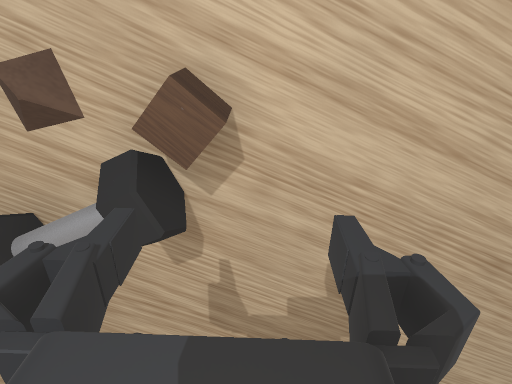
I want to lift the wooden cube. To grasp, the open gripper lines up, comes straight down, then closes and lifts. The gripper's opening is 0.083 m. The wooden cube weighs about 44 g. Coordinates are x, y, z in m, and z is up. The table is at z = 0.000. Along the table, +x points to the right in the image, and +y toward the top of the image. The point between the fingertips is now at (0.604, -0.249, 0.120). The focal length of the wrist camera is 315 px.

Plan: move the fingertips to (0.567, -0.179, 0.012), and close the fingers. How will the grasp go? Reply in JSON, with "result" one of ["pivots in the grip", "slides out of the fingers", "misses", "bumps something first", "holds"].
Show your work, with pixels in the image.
Open fingertips: (121, 40) and (251, 44)
Their height above the table: 0.012 m
Way in: clear.
Between the pads: nothing. They close 0.006 m to the side of it.
Answer: {"result": "misses"}
